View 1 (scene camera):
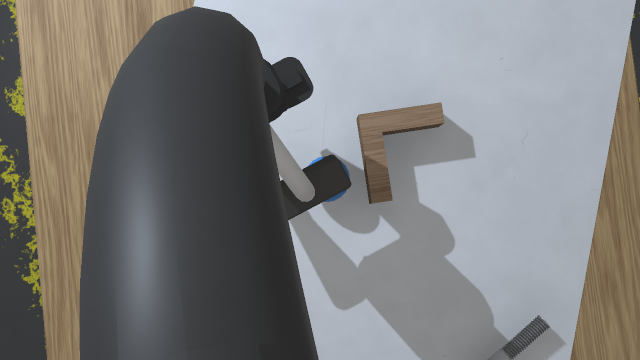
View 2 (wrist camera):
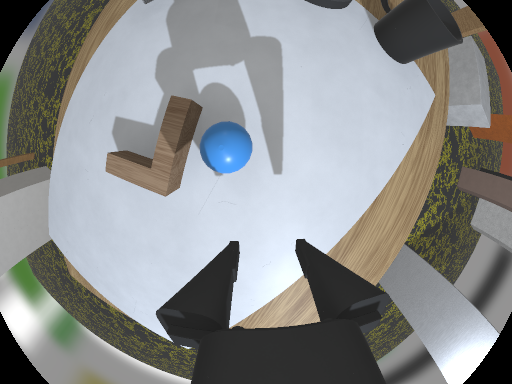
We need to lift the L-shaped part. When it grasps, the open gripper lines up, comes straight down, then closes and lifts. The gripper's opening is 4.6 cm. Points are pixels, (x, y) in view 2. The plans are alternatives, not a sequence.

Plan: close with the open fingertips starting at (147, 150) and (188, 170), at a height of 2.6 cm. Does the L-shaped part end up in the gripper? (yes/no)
yes

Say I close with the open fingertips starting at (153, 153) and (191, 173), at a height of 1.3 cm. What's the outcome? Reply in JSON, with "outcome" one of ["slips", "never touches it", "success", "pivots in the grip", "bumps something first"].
{"outcome": "success"}

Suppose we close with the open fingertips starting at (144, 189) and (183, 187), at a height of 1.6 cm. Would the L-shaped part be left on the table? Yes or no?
Yes

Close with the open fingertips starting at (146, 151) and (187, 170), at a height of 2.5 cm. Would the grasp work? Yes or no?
Yes

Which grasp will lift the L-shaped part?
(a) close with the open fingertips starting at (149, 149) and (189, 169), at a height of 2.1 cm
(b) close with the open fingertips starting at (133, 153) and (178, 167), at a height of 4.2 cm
(a)

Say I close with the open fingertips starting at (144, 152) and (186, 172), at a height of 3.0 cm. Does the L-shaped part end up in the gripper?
Yes.
